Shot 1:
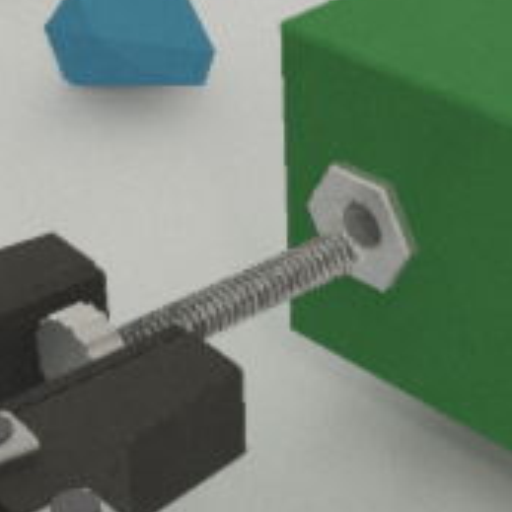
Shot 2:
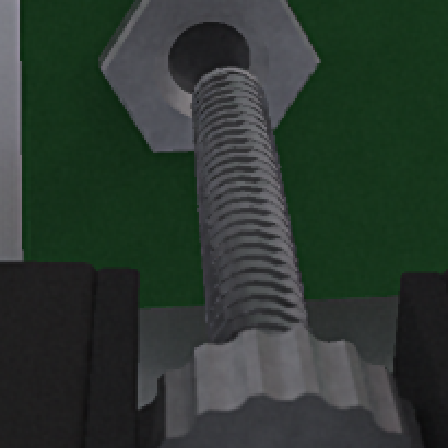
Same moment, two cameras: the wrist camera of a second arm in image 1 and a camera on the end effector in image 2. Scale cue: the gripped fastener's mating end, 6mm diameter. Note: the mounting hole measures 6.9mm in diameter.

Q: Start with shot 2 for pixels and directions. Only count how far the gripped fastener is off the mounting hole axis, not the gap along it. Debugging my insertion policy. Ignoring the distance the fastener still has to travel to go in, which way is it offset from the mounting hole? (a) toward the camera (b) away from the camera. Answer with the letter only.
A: b
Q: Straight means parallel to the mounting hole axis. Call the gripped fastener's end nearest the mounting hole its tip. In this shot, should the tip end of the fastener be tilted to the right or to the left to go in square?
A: It should be tilted to the left.
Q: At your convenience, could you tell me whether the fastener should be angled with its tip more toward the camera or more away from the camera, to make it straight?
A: Toward
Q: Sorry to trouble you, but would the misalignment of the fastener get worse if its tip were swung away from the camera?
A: Yes
